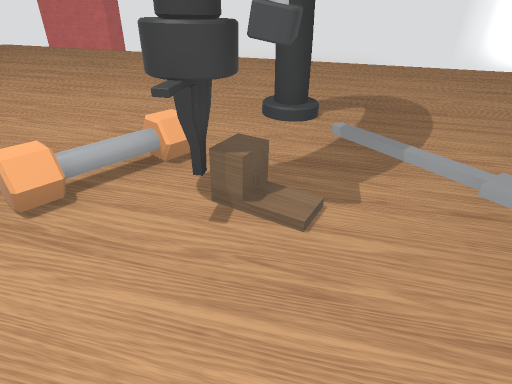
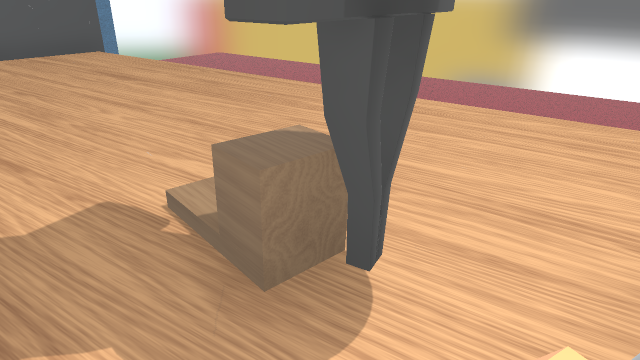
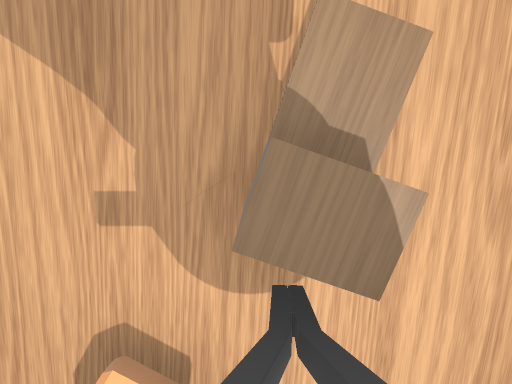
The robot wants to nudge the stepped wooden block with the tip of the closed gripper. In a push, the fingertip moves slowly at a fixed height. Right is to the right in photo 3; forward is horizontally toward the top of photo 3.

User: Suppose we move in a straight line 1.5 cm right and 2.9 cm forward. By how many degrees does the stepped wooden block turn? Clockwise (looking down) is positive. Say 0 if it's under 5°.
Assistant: -19

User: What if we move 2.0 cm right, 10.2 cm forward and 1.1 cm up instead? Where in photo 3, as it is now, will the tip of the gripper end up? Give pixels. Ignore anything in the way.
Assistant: (361, 4)

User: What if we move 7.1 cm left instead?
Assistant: (111, 293)

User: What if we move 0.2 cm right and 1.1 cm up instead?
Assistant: (294, 311)

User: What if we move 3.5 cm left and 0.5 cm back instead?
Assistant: (200, 306)
